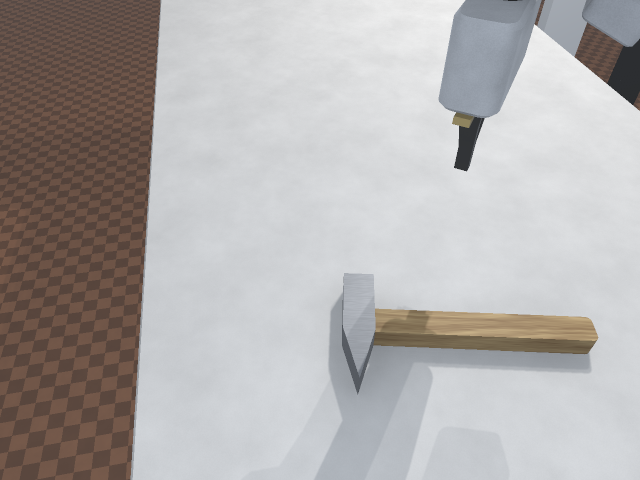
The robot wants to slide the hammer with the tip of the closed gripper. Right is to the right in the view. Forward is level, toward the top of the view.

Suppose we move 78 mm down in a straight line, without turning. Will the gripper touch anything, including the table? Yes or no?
No
